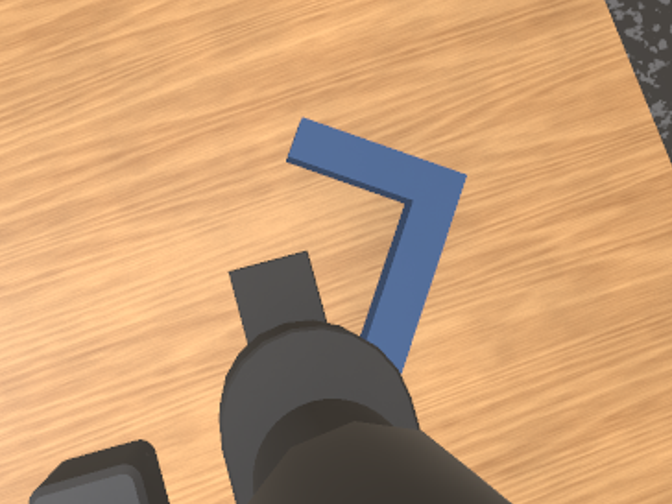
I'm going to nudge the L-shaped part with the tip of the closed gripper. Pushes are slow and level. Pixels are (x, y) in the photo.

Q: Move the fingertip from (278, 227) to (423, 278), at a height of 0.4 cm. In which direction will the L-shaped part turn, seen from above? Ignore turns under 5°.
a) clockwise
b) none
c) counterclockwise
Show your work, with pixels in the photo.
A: In the photo, it goes mostly right.
The center of mass is at (387, 230).
The push's line passes below the center of mass.
Pushing right, below the center of mass, turns it counterclockwise.
Answer: c
